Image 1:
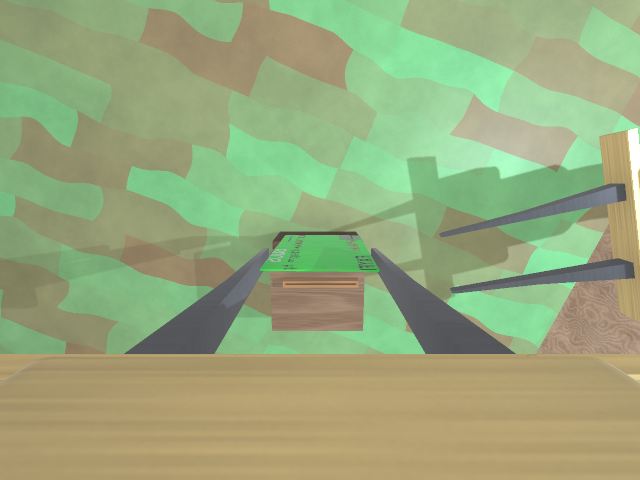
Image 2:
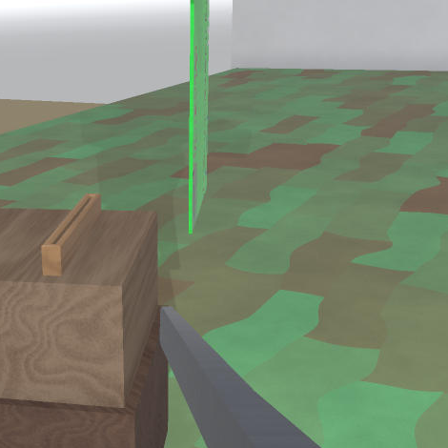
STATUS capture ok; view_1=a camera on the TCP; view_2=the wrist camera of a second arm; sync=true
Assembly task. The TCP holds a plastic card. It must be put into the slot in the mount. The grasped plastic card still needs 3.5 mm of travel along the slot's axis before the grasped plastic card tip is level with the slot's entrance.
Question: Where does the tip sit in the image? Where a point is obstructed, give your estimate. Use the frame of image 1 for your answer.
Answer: (322, 235)
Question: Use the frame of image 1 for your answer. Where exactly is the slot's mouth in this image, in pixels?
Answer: (320, 284)
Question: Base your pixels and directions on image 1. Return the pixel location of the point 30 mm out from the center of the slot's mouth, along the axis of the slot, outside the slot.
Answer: (320, 299)
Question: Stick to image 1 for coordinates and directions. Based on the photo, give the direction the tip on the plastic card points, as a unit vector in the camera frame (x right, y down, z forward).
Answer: [0.02, -0.20, 0.98]
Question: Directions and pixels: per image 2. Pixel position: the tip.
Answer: (198, 209)
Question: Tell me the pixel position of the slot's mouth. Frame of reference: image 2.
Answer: (74, 216)
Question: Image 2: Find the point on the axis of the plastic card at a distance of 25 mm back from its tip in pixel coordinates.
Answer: (199, 125)
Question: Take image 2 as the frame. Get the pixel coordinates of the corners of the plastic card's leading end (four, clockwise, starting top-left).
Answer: (203, 190), (206, 190), (192, 232), (189, 232)
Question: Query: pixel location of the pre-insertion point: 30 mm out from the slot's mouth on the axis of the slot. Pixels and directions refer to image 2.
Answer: (69, 120)
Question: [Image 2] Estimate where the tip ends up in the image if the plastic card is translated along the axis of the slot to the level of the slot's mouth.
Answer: (198, 220)
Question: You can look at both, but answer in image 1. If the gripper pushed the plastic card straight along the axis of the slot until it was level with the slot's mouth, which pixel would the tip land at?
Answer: (322, 234)
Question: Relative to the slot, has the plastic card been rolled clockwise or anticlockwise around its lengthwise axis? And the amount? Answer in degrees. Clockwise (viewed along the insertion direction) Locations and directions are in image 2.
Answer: 0°
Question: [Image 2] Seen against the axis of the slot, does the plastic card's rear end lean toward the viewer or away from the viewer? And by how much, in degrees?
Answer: 1° away
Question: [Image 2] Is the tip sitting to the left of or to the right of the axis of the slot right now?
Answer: Right
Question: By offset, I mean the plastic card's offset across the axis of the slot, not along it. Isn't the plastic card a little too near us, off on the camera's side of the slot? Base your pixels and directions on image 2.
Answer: Yes
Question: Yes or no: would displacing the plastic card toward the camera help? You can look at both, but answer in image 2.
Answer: No
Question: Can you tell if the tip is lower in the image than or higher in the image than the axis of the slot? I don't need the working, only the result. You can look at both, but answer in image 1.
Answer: Higher
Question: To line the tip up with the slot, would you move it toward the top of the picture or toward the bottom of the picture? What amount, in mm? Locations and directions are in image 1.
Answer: 38.9 mm down
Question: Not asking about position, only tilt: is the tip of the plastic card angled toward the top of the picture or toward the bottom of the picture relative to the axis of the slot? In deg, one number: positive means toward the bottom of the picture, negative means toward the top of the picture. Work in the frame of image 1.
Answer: 0
